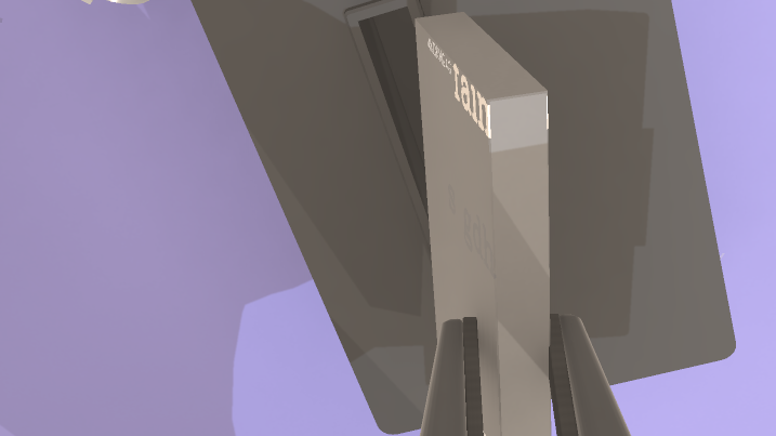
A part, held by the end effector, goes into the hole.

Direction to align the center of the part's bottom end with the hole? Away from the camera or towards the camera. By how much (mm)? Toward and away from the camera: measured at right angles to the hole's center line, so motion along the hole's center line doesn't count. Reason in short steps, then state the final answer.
Leading end at (452, 239), hole at (452, 218)
Gap along the axis ≈ 6.3 mm
Pushed straight in, it lands at (451, 218)
Its miss has a component of 0.5 px away from the camera
Scale that way ≈ 5.52 px/mm
Offset = 0.5 / 5.52 = 0.1 mm
Final answer: Towards, 0.1 mm
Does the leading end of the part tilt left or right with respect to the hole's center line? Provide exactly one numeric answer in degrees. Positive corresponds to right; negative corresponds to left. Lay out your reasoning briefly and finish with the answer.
Leading end at (452, 239)
30 mm back along its center line: (511, 338)
If it were straight, that would be at (456, 361)
The difference has a component of 55.6 px right
At about 7.77 px/mm, that's 55.6 / 7.77 = 7.2 mm
Its tail end leans asin(7.2 / 30) = 14° that way, so its leading end points left
Final answer: -14
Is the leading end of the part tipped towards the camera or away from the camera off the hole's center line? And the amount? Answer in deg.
Away, 5°
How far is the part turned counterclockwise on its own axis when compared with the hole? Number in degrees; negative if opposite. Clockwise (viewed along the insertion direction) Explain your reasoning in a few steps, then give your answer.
Across its leading end, its midline runs from (430, 243) to (474, 236)
Matched to the hole, that would run from (431, 248) to (473, 231)
So it's rolled about 14° clockwise
Final answer: -14
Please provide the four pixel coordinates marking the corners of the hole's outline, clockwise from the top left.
(357, 21), (407, 6), (529, 378), (488, 387)
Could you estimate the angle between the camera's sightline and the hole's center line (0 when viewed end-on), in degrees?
31°
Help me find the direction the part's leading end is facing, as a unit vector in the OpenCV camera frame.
[-0.21, -0.47, 0.86]
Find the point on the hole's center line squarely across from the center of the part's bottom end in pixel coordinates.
(453, 239)
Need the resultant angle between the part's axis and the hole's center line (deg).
15°
